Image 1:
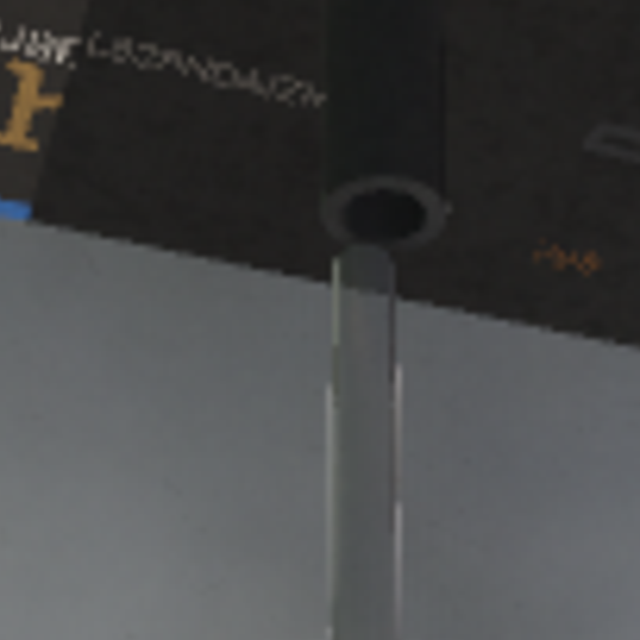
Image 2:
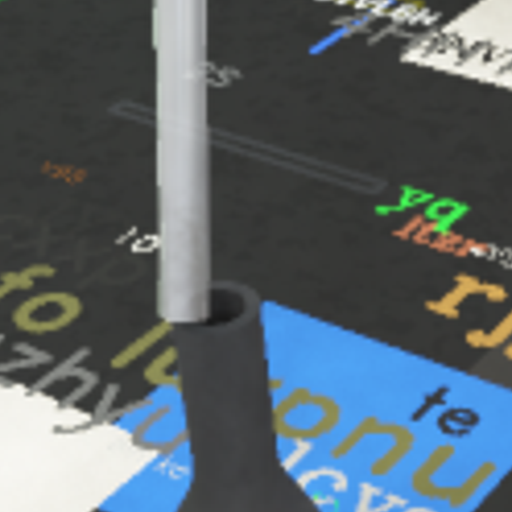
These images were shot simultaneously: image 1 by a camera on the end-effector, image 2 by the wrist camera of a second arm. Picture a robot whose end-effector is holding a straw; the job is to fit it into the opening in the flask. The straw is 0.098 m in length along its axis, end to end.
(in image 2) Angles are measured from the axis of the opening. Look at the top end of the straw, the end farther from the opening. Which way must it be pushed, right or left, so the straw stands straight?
Left

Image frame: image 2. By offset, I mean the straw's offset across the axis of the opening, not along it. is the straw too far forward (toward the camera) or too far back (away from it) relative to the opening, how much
too far forward, 5.0 mm

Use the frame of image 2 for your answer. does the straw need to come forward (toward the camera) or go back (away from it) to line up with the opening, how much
back, 5.0 mm

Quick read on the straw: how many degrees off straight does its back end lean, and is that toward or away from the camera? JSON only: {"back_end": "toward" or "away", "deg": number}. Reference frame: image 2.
{"back_end": "away", "deg": 16}

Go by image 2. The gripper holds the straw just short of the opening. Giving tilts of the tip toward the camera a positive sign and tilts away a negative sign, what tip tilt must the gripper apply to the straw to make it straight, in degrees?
-16°
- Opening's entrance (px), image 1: [384, 216]
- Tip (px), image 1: [363, 269]
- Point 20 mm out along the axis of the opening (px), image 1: [384, 370]
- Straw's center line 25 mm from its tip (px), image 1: [364, 418]
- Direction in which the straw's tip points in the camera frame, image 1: [0.00, -0.80, 0.60]
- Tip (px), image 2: [184, 315]
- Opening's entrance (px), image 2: [214, 306]
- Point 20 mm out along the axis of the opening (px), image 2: [200, 197]
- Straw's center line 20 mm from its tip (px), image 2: [182, 187]
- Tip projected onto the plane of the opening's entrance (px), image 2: [186, 329]
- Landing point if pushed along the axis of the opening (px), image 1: [363, 249]

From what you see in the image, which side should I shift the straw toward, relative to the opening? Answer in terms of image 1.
The right

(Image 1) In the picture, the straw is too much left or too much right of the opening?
Too much left

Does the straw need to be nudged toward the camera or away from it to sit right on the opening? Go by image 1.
Toward it
